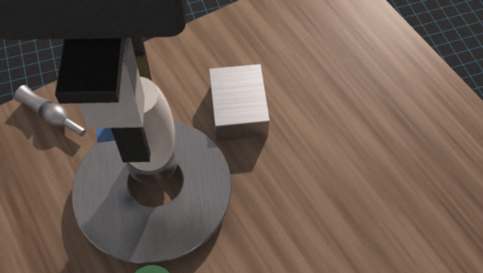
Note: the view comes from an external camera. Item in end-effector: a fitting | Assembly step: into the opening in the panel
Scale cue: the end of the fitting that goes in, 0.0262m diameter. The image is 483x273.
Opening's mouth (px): [155, 181]
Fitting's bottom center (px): [152, 162]
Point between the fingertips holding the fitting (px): [139, 126]
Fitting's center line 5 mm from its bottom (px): [151, 158]
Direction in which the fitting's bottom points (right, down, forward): [0.00, 0.51, 0.86]
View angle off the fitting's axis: 29.2°
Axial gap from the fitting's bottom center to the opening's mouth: 1.4 mm
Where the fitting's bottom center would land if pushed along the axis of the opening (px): [153, 164]

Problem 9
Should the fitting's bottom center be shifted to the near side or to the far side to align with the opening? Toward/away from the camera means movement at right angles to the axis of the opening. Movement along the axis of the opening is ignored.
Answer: Near side

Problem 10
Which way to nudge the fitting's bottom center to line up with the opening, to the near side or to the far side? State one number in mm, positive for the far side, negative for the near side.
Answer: -10.0
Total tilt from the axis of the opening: 0.0°
